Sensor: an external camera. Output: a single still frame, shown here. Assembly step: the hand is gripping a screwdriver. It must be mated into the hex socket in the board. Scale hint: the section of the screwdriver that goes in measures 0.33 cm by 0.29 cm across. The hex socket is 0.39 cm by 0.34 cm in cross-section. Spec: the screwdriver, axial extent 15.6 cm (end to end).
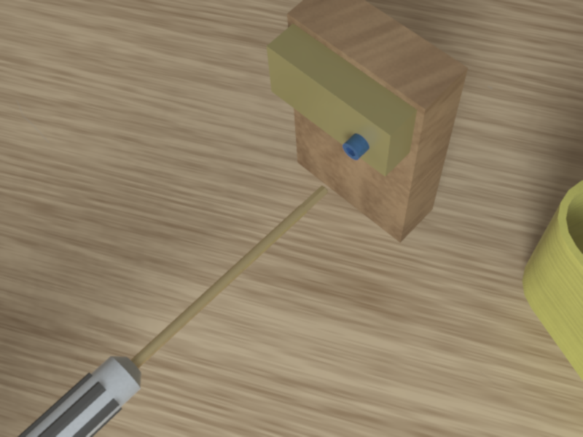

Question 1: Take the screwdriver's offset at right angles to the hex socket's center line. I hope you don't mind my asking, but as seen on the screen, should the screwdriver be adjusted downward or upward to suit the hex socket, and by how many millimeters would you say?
Upward, 2.8 mm
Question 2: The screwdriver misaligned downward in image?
Yes
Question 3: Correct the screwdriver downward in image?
No
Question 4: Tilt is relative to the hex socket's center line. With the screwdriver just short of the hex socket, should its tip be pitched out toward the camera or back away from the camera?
Out toward the camera
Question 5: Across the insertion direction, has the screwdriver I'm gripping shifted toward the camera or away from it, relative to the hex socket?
It has shifted away from the camera.
